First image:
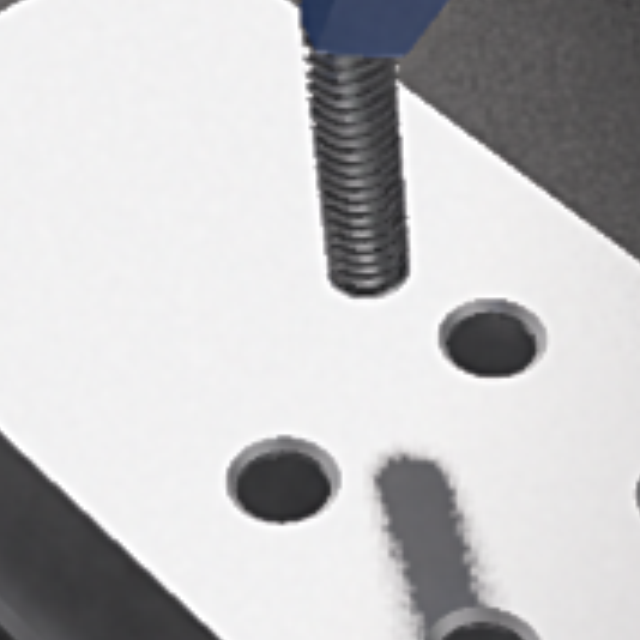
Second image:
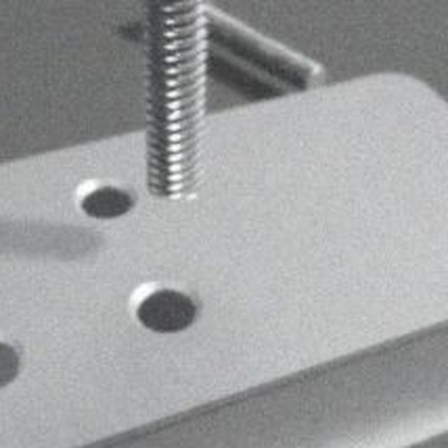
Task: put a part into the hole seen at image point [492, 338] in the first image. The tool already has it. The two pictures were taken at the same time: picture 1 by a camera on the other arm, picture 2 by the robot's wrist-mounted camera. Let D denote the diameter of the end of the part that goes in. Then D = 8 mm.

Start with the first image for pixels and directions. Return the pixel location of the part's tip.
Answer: (368, 270)
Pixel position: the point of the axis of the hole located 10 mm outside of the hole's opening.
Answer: (496, 262)
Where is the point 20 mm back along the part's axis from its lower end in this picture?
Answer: (354, 109)
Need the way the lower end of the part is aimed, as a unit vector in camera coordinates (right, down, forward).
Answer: [0.06, 0.71, 0.71]
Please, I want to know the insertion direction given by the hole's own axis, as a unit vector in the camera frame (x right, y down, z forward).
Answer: [0.00, 0.72, 0.69]
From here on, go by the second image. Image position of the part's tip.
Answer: (174, 187)
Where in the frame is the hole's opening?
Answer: (165, 306)
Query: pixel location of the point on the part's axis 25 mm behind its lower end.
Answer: (174, 15)
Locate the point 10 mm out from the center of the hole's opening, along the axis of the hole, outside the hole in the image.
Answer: (165, 255)
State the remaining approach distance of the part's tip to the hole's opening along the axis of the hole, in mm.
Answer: 11.8 mm
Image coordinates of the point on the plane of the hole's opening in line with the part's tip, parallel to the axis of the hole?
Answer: (174, 248)
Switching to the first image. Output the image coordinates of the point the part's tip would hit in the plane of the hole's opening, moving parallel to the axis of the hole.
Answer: (367, 360)
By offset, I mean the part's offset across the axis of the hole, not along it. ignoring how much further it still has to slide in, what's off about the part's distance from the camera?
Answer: it's too close
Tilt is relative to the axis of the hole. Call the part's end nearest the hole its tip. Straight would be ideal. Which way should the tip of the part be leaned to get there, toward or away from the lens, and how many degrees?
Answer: Toward the lens, 2°
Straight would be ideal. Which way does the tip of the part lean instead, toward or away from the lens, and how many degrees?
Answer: Away from the lens, 2°
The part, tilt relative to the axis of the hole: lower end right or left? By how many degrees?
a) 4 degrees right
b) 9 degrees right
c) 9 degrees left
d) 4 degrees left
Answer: a
